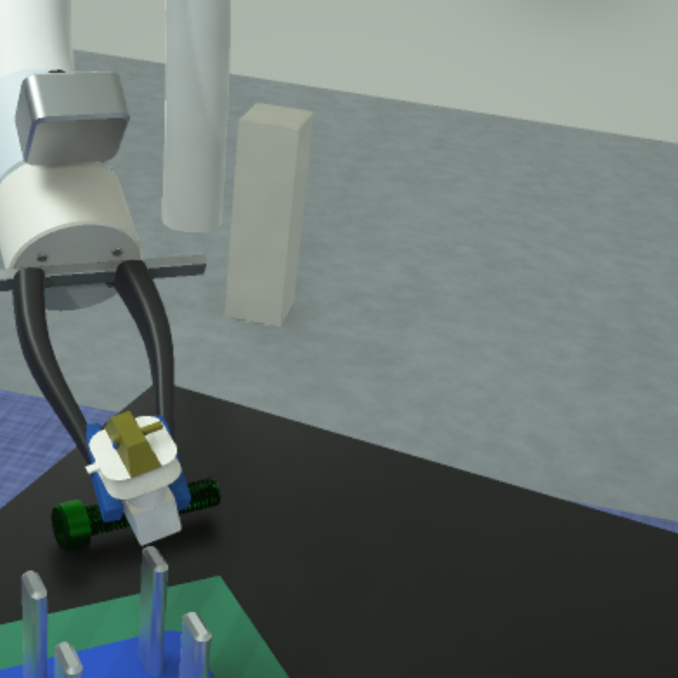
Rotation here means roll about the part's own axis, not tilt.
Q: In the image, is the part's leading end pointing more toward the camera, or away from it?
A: away
